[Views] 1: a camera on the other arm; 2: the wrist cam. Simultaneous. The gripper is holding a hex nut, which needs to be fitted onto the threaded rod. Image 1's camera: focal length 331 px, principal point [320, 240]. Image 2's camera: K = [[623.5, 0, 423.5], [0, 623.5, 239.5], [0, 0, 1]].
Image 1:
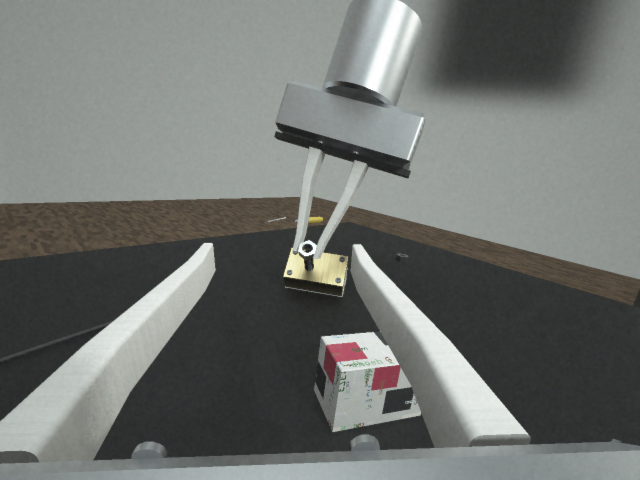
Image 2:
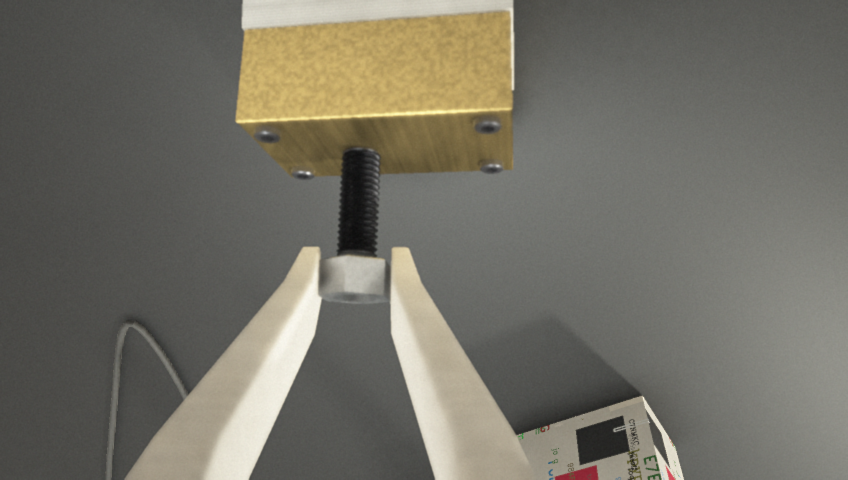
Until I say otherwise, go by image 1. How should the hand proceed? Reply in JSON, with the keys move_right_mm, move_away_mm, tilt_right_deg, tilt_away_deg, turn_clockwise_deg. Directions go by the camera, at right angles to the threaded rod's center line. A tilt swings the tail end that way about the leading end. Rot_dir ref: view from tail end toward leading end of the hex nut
{"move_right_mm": 0.0, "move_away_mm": 0.0, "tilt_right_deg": 0, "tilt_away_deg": 0, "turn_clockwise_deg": 0}
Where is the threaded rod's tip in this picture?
[308, 253]
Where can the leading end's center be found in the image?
[308, 252]
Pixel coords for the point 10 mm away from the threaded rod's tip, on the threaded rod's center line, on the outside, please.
[307, 248]
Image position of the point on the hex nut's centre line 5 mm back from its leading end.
[307, 250]
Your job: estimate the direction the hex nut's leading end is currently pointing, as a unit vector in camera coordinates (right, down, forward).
[0.02, 0.57, 0.82]
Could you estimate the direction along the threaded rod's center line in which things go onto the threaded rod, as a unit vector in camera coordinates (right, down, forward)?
[0.02, 0.56, 0.83]
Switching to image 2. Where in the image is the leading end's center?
[356, 263]
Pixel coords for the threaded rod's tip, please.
[356, 257]
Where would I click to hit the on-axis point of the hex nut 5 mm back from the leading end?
[355, 283]
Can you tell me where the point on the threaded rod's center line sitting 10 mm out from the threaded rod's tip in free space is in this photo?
[354, 298]
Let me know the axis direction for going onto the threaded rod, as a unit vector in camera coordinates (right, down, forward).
[0.02, -0.97, 0.25]
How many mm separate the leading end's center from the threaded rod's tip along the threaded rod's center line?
1.5 mm
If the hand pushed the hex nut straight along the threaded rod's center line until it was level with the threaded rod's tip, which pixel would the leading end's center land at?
[356, 257]
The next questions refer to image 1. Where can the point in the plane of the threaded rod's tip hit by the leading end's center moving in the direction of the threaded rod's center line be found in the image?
[308, 253]
